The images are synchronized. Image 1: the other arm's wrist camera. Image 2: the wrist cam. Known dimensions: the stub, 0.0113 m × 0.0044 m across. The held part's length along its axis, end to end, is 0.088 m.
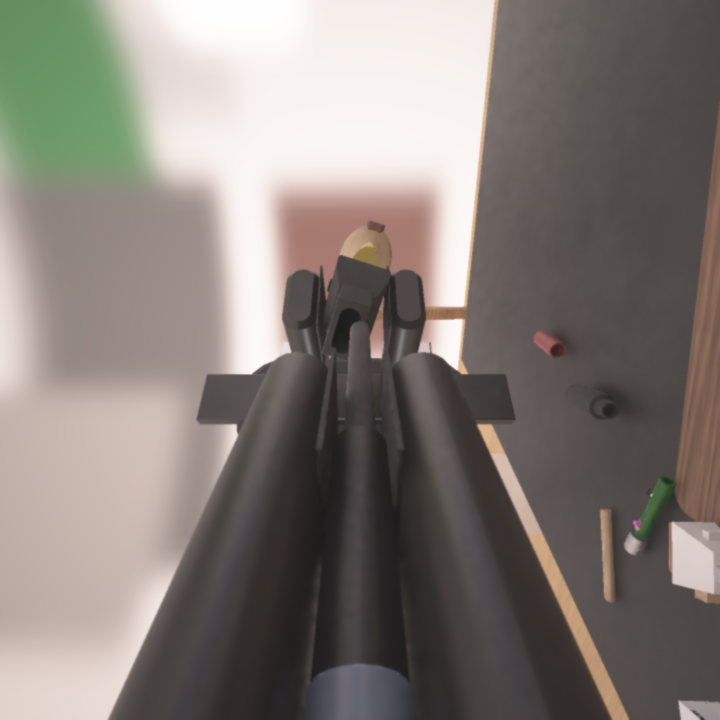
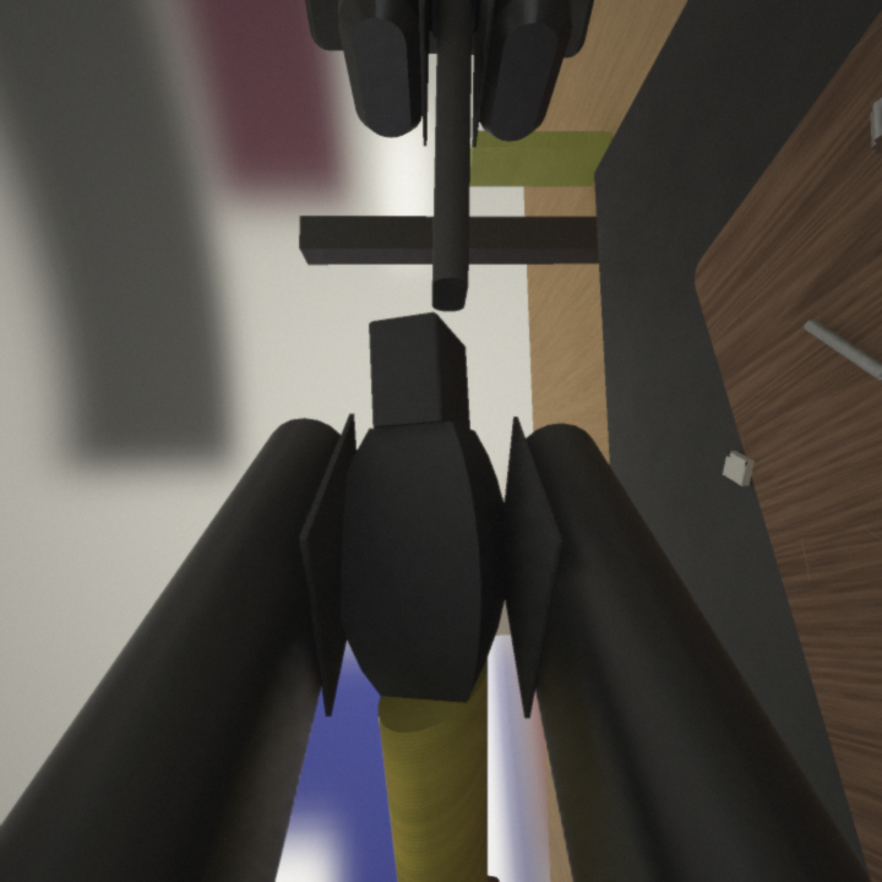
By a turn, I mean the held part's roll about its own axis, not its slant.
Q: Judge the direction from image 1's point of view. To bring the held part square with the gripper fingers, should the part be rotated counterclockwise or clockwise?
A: Counterclockwise
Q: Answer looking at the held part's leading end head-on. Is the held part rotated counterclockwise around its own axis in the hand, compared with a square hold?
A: No
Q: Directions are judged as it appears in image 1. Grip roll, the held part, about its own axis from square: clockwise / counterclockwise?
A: Clockwise
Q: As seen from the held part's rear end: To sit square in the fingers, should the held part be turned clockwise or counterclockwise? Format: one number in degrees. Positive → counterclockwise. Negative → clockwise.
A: -17
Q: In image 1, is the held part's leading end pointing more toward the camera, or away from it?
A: Toward
